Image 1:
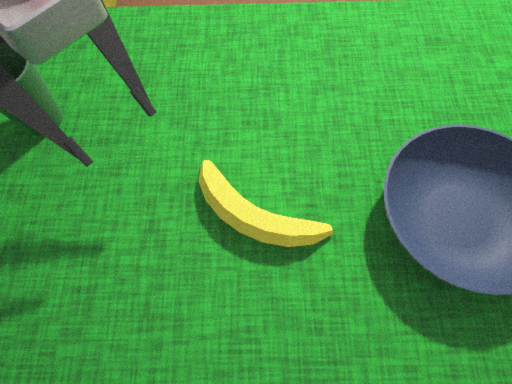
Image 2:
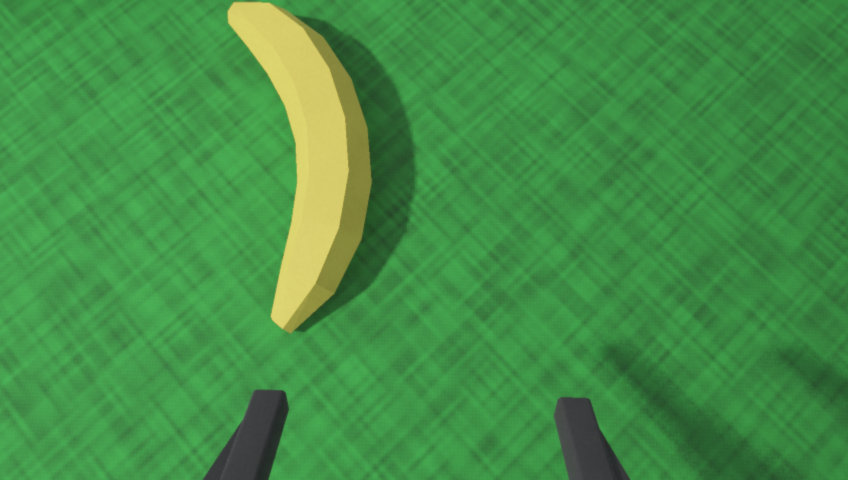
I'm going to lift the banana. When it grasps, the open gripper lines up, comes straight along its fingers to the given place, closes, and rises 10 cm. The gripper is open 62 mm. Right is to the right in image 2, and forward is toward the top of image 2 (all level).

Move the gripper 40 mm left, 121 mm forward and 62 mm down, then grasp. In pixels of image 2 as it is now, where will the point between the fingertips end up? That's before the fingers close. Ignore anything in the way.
(322, 74)

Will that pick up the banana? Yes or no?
No
